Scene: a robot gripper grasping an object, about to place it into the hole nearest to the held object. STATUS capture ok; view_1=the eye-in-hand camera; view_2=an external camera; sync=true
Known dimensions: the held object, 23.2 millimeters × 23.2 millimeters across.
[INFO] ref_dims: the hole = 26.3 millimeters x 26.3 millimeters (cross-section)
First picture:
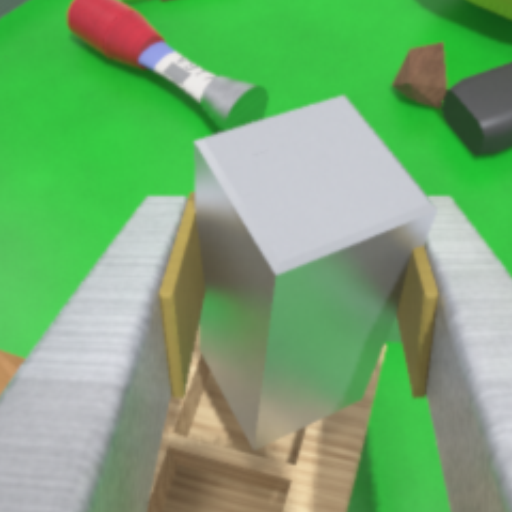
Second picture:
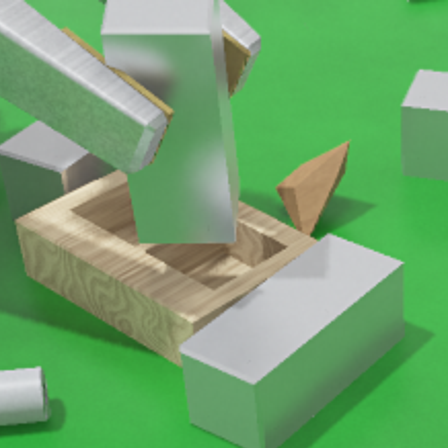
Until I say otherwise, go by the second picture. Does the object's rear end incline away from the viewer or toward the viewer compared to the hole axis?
Toward

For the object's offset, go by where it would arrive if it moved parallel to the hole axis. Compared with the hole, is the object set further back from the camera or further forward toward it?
Further forward

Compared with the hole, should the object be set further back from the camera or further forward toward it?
Further back

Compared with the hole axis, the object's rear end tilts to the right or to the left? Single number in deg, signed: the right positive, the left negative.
-1

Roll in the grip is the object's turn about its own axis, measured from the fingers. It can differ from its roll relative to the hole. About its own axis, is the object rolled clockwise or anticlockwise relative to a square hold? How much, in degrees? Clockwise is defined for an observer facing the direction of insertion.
Anticlockwise, 29°
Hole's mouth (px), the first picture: [251, 392]
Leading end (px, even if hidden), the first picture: [279, 377]
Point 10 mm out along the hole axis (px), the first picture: [248, 374]
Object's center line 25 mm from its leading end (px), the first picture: [291, 310]
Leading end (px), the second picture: [191, 215]
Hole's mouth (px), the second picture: [216, 249]
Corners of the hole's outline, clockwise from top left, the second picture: [143, 251], [218, 210], [288, 247], [213, 290]
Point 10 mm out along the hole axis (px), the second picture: [212, 215]
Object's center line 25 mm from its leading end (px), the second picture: [178, 132]
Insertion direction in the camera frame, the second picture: [-0.03, 0.73, 0.68]
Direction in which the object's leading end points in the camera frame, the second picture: [-0.04, 0.65, 0.76]
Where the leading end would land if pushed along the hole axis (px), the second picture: [196, 259]
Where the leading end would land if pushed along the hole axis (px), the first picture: [281, 401]

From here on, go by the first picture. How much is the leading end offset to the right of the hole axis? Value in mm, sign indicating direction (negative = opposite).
6

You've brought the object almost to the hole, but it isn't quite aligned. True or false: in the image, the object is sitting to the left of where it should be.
False

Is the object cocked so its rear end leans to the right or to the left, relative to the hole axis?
Right
